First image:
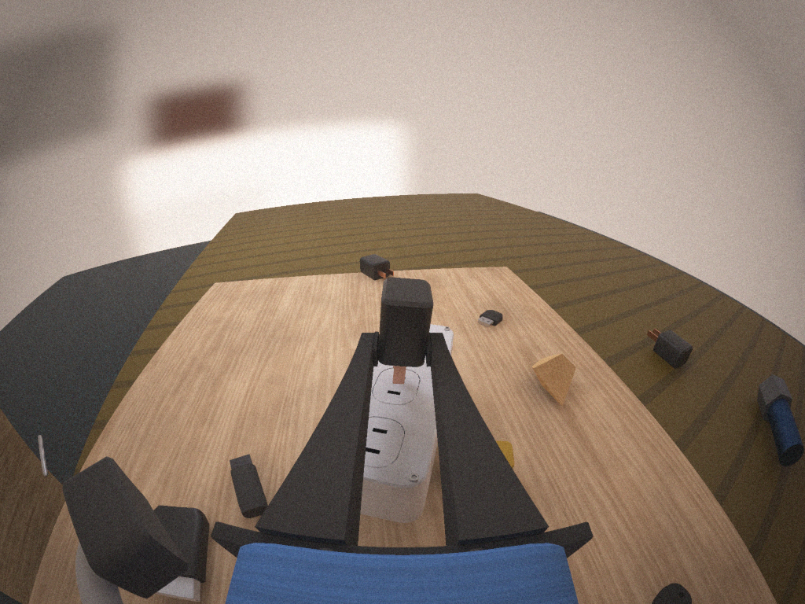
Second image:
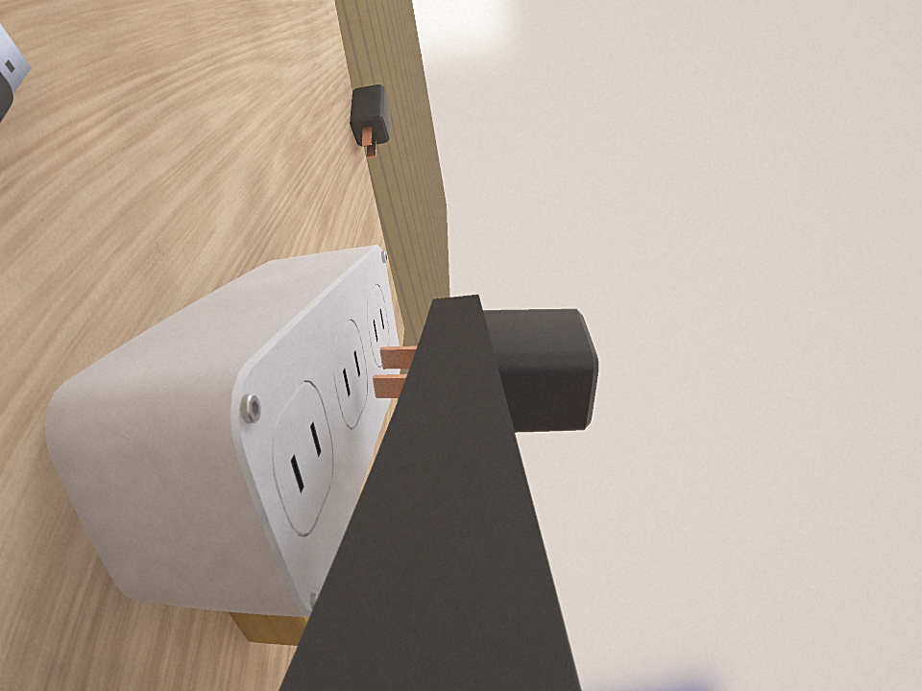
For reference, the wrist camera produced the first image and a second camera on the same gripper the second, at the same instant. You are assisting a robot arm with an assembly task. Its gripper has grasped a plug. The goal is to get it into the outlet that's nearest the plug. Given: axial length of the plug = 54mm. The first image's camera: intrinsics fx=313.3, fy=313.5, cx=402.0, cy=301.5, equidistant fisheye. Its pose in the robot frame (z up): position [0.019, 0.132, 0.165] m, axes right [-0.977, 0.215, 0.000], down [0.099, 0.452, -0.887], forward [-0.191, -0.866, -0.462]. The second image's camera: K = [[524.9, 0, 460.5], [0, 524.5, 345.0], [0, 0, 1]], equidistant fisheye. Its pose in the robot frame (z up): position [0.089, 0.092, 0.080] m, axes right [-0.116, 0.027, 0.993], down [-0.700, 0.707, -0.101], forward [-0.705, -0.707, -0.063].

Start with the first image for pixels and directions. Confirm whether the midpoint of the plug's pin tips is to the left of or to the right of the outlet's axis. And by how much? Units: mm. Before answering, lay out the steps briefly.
Tip at (398, 375), outlet at (396, 385)
Gap along the axis ≈ 6.6 mm
Pushed straight in, it lands at (398, 384)
Its miss has a component of 1.9 px to the right
Scale that way ≈ 1.75 px/mm
Offset = 1.9 / 1.75 = 1.1 mm
Answer: right, 1.1 mm
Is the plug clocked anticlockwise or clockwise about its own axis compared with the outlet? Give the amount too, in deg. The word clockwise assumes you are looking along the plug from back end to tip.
anticlockwise, 13 degrees
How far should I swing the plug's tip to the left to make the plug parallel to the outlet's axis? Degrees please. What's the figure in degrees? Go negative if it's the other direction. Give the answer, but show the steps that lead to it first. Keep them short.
Tip at (398, 375)
50 mm back along its center line: (406, 296)
If it were straight, that would be at (397, 295)
The difference has a component of 9.0 px to the right
At about 2.11 px/mm, that's 9.0 / 2.11 = 4.3 mm
Its back end leans asin(4.3 / 50) = 5° that way, so its tip points to the left
Answer: -5
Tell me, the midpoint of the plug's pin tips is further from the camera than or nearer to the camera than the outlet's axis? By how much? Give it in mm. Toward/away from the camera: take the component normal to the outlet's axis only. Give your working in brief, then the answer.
The first image: tip at (398, 375), outlet at (396, 385)
The second image: tip at (377, 371), outlet at (352, 372)
Let g be the gap along the axis, d the offset away from the first image's camera, and s the offset to the right in the first image
s ≈ 1.1 mm
In the first image it looks 5.3 mm out along the axis: 0.73 g + 0.68 d = 5.3
In the second image it looks 6.6 mm out along the axis: 0.96 g + 0.22 d + 0.16 s = 6.6
Solving: g = 6.5 mm, d = 0.8 mm
Answer: further, 0.8 mm
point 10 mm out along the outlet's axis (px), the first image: (396, 372)
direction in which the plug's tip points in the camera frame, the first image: [-0.09, 0.88, 0.48]
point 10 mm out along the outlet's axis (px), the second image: (389, 369)
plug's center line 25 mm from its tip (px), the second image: (474, 370)
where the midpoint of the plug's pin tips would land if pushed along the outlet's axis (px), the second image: (353, 374)
